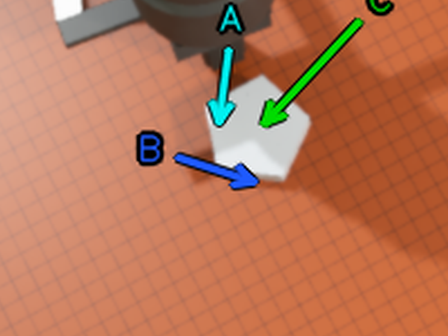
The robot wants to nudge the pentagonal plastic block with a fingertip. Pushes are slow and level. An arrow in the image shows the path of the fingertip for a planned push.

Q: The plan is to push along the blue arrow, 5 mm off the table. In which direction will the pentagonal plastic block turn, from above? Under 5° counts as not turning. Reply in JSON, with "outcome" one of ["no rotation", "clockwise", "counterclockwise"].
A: {"outcome": "counterclockwise"}
